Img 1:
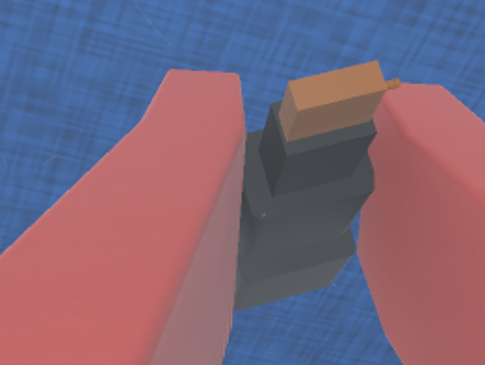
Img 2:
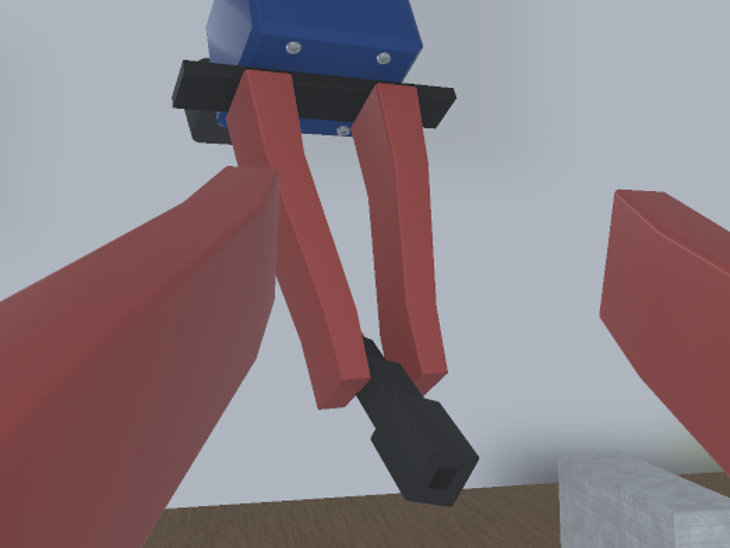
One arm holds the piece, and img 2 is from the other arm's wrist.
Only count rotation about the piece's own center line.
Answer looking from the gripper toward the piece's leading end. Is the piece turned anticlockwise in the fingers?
Yes

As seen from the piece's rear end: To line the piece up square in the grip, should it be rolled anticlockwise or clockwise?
Clockwise

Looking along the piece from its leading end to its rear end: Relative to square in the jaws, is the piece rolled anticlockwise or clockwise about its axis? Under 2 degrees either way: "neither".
Clockwise
